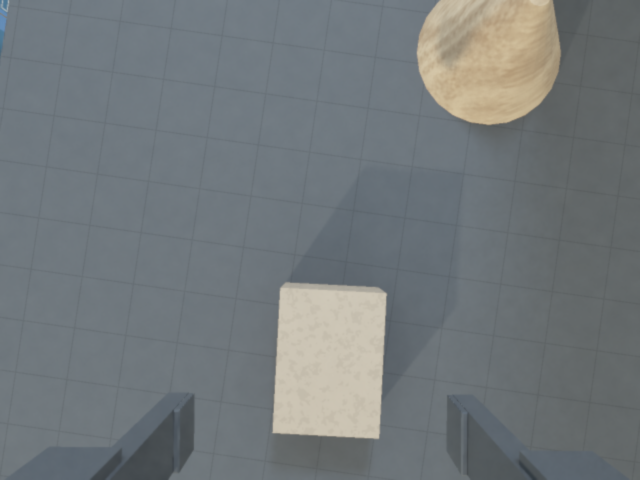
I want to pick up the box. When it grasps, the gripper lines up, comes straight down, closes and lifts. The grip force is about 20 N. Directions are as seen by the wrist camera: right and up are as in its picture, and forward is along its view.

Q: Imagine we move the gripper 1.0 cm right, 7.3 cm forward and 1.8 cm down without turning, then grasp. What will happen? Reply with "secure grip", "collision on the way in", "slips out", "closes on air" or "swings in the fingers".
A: secure grip

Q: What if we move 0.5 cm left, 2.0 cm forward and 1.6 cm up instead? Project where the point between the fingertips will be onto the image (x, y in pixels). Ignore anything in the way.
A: (307, 361)

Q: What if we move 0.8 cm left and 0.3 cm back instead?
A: (296, 424)

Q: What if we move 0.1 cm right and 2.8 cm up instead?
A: (322, 340)

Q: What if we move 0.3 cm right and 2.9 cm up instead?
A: (327, 336)
